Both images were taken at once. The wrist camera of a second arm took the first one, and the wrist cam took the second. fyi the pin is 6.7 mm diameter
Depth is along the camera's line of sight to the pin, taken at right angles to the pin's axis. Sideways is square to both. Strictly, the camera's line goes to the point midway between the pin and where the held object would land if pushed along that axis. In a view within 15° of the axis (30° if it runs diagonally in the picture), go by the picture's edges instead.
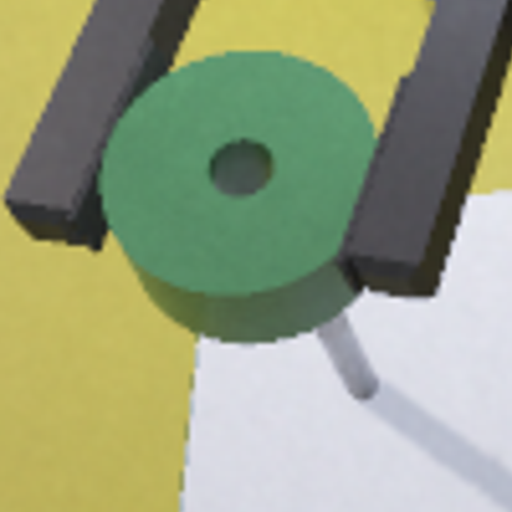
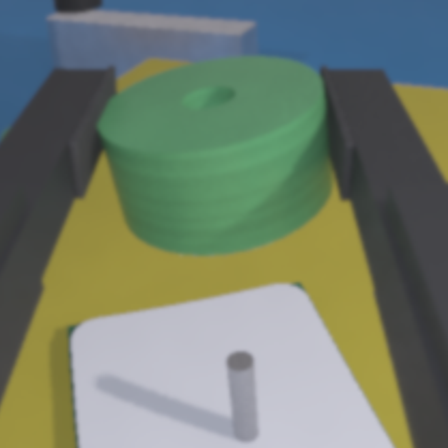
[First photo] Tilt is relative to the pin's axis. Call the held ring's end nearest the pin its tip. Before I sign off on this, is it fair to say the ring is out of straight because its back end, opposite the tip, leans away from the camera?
No
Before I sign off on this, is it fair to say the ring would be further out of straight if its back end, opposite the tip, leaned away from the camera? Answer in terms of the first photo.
No
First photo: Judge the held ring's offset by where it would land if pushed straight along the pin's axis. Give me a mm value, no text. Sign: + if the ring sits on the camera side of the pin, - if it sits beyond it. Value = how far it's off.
2.2
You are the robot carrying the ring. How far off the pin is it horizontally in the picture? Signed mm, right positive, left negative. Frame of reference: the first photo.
-2.2 mm
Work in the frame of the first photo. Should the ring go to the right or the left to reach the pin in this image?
The right
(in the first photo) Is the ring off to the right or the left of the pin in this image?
The left
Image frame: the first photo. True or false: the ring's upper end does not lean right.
false
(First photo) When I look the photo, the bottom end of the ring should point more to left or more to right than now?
right
